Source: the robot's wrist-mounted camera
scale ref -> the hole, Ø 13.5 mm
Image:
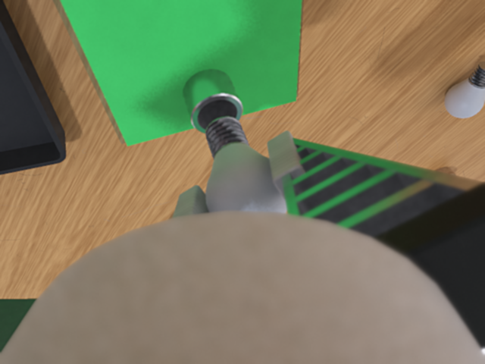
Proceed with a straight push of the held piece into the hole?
Yes. It's lined up and straight, so guide it straight in.
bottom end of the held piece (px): (222, 129)
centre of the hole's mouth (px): (217, 115)
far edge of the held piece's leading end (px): (226, 140)
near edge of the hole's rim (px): (212, 101)
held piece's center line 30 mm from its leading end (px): (251, 205)
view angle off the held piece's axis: 47.3°
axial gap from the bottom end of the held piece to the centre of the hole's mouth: 6.5 mm
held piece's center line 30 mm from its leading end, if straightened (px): (251, 205)
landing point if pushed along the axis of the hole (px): (217, 115)
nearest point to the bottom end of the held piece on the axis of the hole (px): (222, 129)
